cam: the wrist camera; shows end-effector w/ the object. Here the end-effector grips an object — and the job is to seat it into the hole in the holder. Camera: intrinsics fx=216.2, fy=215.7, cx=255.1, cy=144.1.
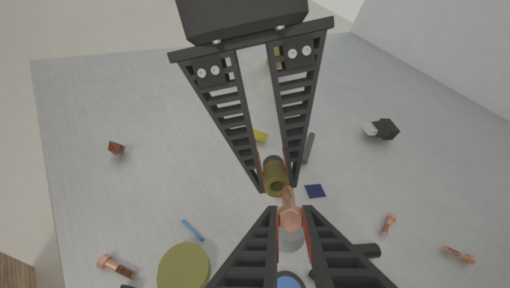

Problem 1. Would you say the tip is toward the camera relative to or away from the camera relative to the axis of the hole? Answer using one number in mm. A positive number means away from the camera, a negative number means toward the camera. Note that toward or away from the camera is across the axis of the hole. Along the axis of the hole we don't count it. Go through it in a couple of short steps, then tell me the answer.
Tip at [287, 190], hole at [277, 188]
Gap along the axis ≈ 1.6 mm
Pushed straight in, it lands at [287, 189]
Its miss has a component of 2.8 px away from the camera
Scale that way ≈ 1.14 px/mm
Offset = 2.8 / 1.14 = 2.5 mm
Final answer: 2.5

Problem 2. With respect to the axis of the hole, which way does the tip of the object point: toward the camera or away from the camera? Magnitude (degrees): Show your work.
If it were straight, the object would be seen about 40° from end-on
It's seen about 23° from end-on
Its back end leans 40 - 23 = 17° toward the camera, so its tip points away from the camera
Final answer: Away, 17 degrees

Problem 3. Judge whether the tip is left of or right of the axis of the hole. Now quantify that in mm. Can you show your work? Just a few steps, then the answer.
Tip at [287, 190], hole at [277, 188]
Gap along the axis ≈ 1.6 mm
Pushed straight in, it lands at [287, 189]
Its miss has a component of 9.7 px right
Scale that way ≈ 1.43 px/mm
Offset = 9.7 / 1.43 = 6.8 mm
Final answer: Right, 6.8 mm

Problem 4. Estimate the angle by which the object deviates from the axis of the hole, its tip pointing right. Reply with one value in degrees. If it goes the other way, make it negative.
3

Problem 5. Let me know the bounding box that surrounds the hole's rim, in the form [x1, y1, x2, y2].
[270, 182, 283, 193]

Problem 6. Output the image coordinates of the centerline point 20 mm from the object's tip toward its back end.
[288, 203]

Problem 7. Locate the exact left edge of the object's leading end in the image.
[282, 191]

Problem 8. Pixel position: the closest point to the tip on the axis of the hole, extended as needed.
[277, 189]

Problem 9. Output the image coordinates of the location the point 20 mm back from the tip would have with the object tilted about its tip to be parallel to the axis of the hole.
[292, 211]
